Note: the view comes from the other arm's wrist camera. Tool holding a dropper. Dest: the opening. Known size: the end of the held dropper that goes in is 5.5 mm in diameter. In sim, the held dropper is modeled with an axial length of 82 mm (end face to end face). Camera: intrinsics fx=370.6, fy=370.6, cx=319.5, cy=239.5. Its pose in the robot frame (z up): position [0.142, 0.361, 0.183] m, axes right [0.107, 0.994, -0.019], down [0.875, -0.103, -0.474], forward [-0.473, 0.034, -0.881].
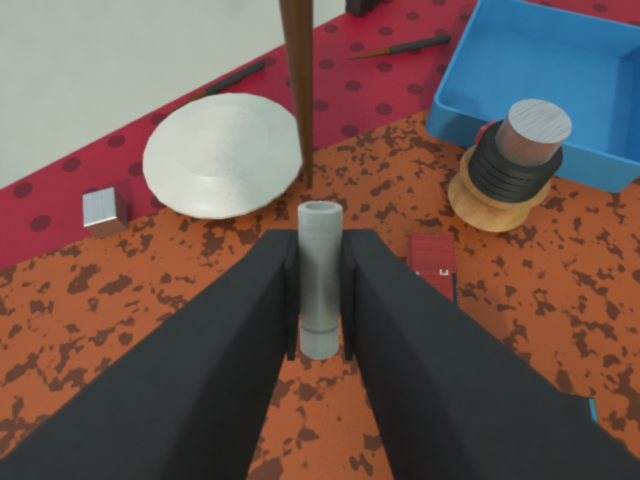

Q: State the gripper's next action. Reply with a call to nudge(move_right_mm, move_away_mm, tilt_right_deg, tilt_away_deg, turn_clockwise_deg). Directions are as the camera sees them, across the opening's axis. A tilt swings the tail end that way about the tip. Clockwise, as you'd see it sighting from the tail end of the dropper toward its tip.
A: nudge(2.2, 29.4, 4, -1, 0)

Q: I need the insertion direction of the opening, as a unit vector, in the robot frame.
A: [0.66, -0.09, -0.74]

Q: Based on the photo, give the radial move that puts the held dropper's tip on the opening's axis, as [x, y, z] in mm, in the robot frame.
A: [-21.6, 3.8, -19.7]

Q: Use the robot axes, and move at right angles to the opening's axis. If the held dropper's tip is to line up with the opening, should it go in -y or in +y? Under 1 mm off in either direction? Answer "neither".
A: +y

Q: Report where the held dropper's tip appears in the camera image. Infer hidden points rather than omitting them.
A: [309, 188]

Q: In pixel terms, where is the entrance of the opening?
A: [320, 206]

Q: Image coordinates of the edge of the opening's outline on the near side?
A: [320, 210]

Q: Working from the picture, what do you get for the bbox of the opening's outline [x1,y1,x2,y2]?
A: [304, 202, 335, 210]

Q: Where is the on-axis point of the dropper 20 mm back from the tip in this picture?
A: [299, 55]

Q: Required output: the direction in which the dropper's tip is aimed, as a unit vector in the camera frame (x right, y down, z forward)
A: [0.06, 0.94, 0.32]

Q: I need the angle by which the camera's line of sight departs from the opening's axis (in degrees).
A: 75 degrees

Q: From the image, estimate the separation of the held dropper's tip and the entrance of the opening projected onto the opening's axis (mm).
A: 10.6 mm

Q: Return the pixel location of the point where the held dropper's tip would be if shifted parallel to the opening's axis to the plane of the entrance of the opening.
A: [309, 248]

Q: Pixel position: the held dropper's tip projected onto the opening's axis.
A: [320, 163]

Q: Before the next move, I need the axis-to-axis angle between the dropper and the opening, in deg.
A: 4 degrees
